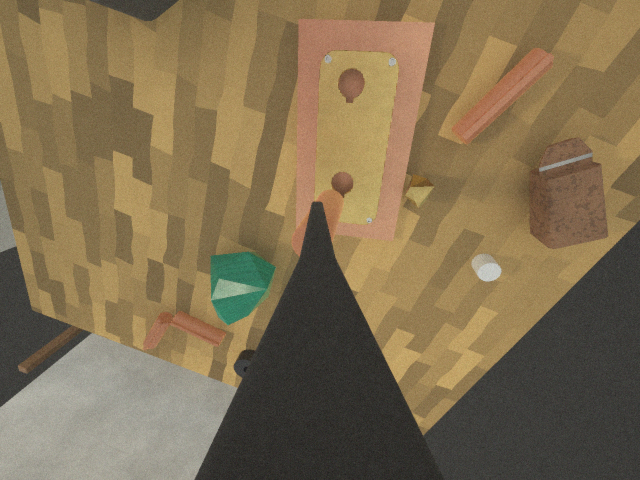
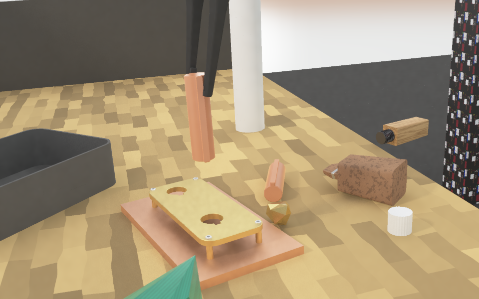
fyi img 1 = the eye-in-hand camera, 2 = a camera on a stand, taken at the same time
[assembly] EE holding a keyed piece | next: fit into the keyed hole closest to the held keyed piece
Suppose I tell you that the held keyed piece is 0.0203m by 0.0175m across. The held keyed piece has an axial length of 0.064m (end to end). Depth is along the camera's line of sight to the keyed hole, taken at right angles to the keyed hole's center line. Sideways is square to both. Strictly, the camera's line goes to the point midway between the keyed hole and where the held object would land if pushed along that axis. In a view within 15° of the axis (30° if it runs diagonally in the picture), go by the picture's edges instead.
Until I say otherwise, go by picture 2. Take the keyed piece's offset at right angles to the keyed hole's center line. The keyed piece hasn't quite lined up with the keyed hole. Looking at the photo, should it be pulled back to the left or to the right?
It should be pulled back to the right.

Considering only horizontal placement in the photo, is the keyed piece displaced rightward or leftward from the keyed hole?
It's displaced leftward.

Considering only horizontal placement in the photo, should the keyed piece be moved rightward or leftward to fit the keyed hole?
It should be moved rightward.

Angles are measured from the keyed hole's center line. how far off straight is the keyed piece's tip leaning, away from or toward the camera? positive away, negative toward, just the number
-2°

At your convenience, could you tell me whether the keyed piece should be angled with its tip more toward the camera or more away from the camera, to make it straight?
Away

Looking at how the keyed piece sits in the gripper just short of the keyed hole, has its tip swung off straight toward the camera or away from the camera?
Its tip has swung 2° toward the camera.
